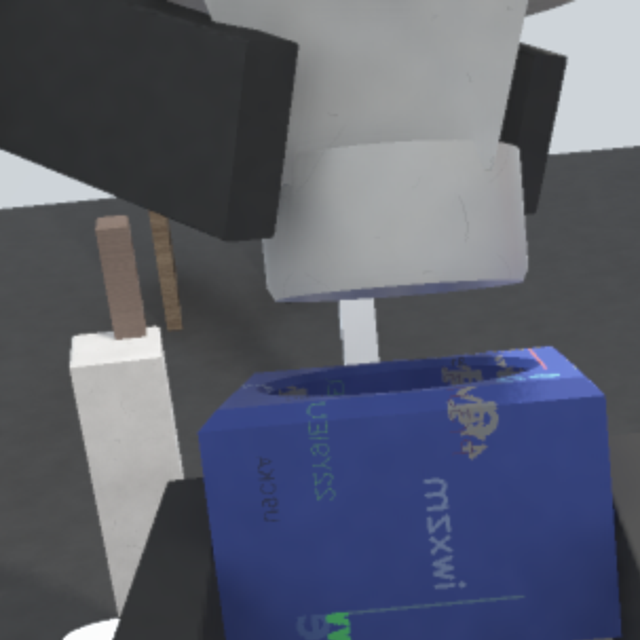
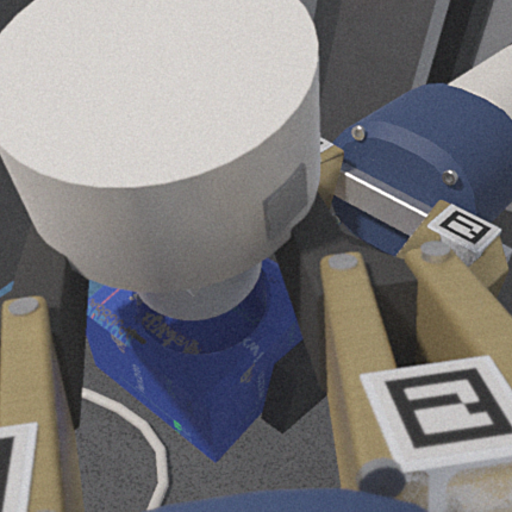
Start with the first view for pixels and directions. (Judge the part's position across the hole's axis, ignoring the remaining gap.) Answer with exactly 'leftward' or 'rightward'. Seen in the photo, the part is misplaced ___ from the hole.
rightward

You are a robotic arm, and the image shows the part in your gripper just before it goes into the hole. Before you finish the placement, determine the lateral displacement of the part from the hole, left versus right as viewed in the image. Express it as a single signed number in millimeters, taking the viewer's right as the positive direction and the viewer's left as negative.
+1.0 mm

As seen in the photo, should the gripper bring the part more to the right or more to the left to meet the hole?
It should bring it more to the left.

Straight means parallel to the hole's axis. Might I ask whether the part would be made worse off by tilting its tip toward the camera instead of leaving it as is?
Yes

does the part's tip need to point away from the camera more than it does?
yes

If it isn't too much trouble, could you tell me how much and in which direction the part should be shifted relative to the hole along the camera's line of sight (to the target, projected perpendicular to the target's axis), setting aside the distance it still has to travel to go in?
0.7 mm away from the camera

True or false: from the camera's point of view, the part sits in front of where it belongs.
True

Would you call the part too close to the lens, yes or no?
Yes
